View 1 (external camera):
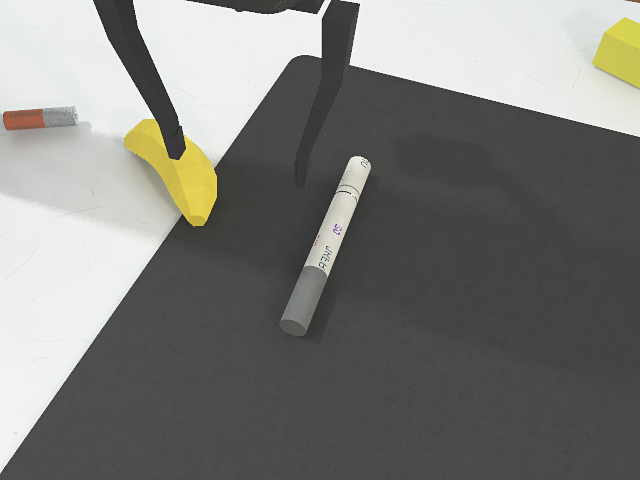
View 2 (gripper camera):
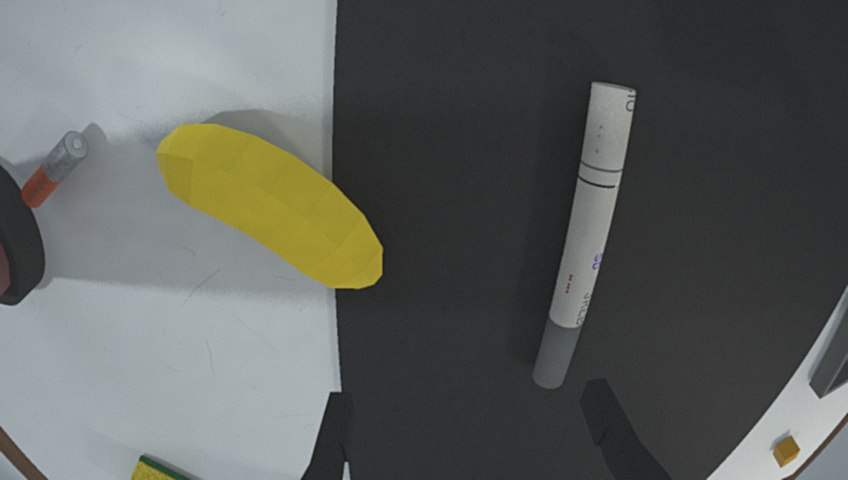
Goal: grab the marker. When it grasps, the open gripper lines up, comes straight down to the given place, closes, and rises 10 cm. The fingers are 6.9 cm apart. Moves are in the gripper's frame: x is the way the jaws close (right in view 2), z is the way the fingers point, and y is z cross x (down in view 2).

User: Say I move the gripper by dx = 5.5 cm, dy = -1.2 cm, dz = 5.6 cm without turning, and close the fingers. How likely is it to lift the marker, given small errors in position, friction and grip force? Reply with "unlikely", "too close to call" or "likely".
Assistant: too close to call

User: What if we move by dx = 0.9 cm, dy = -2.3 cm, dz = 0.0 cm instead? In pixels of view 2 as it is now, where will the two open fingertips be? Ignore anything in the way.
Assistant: (377, 348) and (628, 334)

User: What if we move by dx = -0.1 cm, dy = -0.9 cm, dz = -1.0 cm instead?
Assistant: (341, 411) and (596, 397)

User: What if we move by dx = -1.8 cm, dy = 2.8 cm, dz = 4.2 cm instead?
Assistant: (328, 367) and (495, 364)

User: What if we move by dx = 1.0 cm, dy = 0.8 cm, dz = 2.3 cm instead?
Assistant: (393, 366) and (583, 355)

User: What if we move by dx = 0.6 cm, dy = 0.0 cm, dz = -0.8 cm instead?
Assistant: (373, 425) and (607, 408)

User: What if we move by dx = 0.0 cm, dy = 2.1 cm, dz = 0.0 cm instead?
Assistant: (361, 441) and (567, 430)

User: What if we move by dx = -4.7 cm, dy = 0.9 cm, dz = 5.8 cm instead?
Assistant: (264, 304) and (424, 304)
